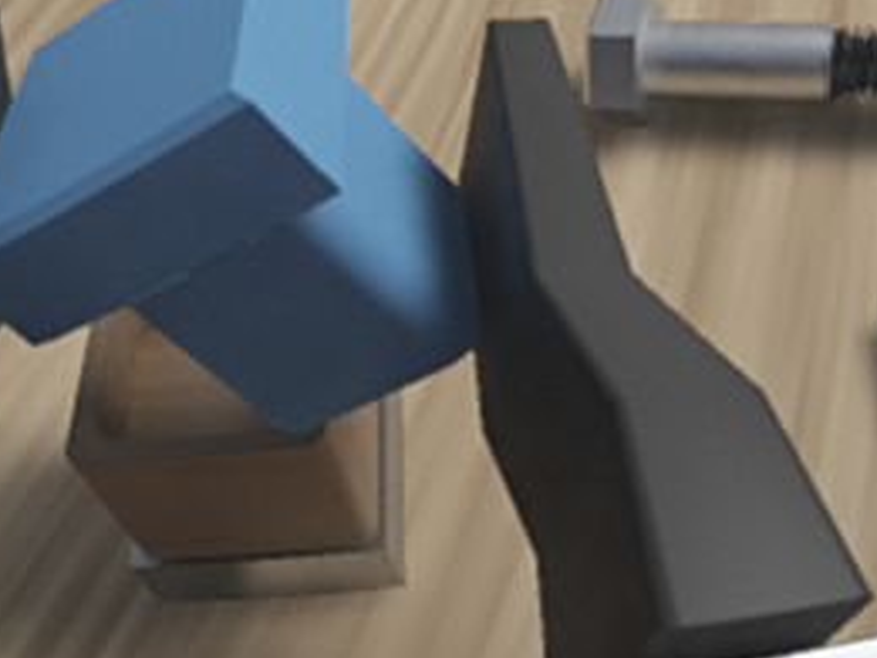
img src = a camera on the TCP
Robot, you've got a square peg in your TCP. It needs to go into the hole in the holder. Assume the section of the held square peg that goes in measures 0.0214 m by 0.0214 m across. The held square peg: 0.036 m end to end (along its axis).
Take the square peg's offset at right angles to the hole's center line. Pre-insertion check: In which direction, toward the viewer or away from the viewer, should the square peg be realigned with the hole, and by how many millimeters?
Away from the viewer, 16.6 mm
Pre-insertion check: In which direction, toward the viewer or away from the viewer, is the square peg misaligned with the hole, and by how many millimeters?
Toward the viewer, 16.6 mm
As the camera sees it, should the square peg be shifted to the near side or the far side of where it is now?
the far side
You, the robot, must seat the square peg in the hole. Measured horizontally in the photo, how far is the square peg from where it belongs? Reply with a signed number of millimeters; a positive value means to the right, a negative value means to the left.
+17.3 mm
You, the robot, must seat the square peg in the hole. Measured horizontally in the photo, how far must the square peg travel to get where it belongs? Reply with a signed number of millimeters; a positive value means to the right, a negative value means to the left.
-17.3 mm
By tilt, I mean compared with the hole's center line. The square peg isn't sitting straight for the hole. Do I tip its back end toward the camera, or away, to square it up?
Toward
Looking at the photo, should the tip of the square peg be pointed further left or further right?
It should be pointed further left.
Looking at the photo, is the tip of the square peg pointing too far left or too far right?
It's pointing too far right.
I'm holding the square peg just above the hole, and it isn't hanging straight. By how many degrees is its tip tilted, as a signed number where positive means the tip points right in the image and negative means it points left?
20°
